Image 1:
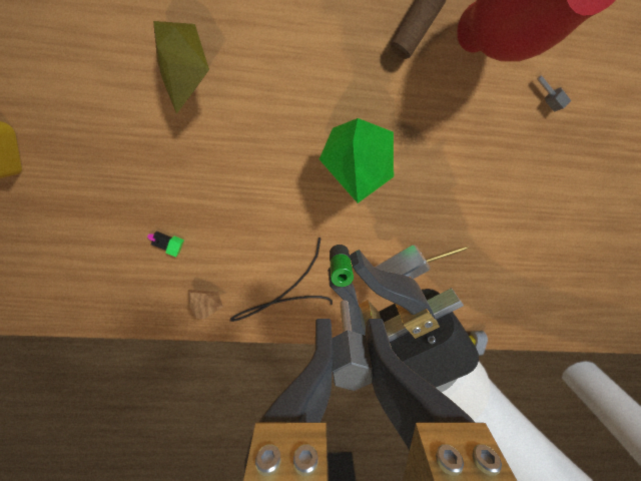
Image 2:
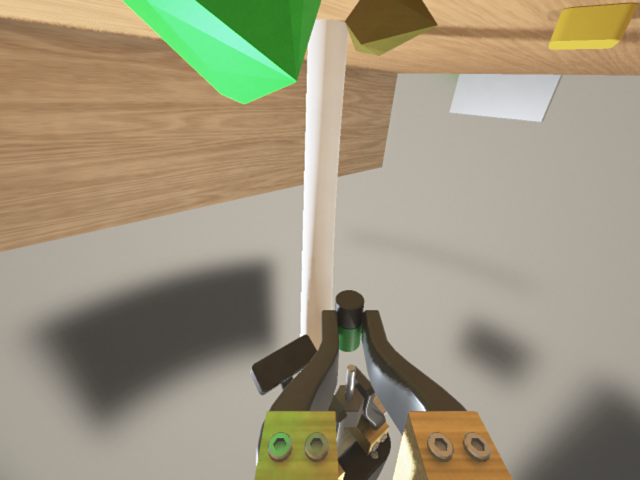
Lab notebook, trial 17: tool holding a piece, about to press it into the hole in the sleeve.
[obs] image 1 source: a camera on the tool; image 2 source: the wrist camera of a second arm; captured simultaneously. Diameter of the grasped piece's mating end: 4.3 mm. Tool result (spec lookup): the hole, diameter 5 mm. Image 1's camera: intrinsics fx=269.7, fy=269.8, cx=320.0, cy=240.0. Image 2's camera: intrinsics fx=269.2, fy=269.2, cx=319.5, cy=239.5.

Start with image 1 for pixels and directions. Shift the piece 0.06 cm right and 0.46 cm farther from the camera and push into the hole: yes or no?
No. That move goes the wrong way. Shift the piece 0.06 cm right and 0.46 cm closer to the camera. Then slide it straight in.
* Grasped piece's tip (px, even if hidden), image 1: (344, 302)
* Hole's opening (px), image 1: (342, 278)
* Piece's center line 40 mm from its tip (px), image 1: (352, 375)
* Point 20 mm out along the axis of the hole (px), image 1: (345, 303)
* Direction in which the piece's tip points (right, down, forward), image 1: [0.00, -0.48, 0.88]
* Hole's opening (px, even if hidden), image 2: (346, 341)
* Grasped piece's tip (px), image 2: (351, 367)
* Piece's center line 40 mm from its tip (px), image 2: (347, 412)
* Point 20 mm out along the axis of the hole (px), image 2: (344, 368)
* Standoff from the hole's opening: 1.42 cm
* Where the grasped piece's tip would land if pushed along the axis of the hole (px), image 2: (353, 348)
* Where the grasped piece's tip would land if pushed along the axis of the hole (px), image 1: (342, 285)
